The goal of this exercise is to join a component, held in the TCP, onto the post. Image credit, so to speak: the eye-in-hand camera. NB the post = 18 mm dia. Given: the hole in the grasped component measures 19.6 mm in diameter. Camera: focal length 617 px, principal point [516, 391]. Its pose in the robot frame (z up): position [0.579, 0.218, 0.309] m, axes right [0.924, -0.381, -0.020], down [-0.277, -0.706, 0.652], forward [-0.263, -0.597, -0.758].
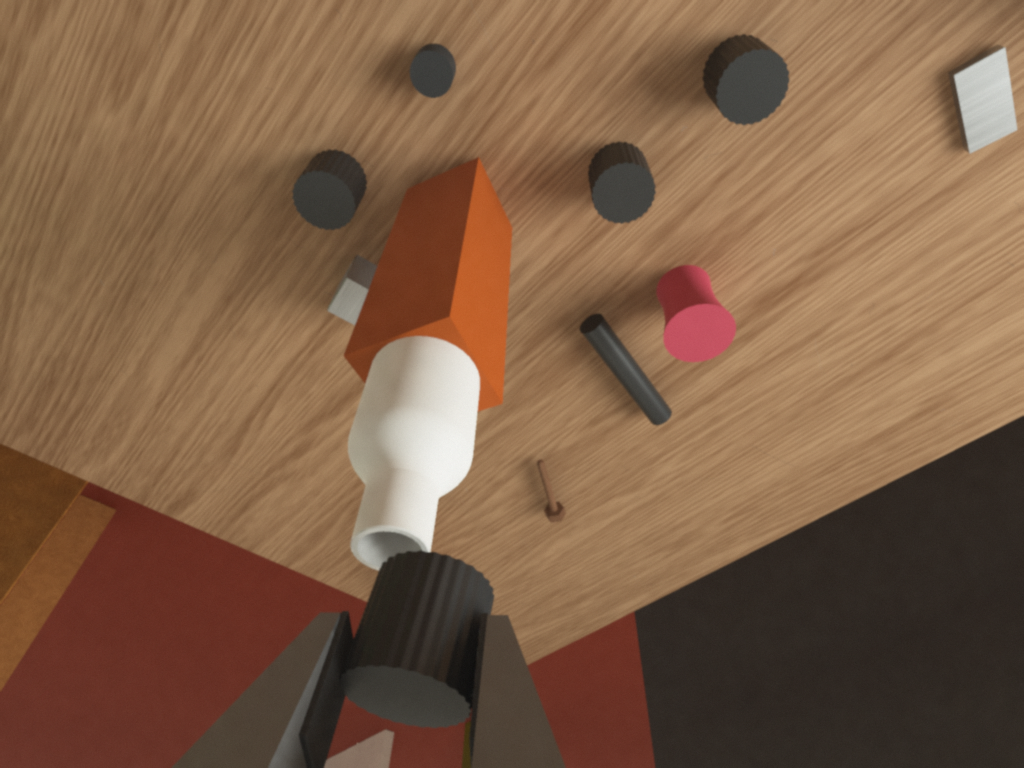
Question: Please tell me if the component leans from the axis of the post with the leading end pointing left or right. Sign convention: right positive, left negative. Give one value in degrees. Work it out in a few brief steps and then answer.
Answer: Leading end at [436, 585]
20 mm back along its center line: [410, 678]
If it were straight, that would be at [423, 679]
The difference has a component of 13.8 px left
At about 5.27 px/mm, that's 13.8 / 5.27 = 2.6 mm
Its tail end leans asin(2.6 / 20) = 7° that way, so its leading end points right
=> +7
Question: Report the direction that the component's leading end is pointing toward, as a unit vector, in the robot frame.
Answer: [0.13, -0.05, -0.99]
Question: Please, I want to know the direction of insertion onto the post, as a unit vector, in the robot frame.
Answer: [0.00, 0.00, -1.00]
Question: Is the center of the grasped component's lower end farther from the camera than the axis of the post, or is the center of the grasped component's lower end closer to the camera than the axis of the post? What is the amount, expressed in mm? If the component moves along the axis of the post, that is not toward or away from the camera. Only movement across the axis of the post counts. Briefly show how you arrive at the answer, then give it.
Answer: Leading end at [436, 585], post at [390, 551]
Gap along the axis ≈ 8.9 mm
Pushed straight on, it lands at [441, 550]
Its miss has a component of 7.2 px closer to the camera
Scale that way ≈ 2.57 px/mm
Offset = 7.2 / 2.57 = 2.8 mm
=> 2.8 mm closer
